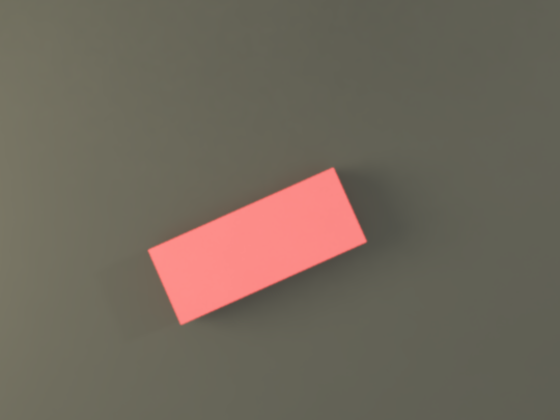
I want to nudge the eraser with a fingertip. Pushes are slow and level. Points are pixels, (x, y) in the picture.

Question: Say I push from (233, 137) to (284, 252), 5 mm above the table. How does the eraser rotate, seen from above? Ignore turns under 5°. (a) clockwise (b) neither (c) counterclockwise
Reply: a
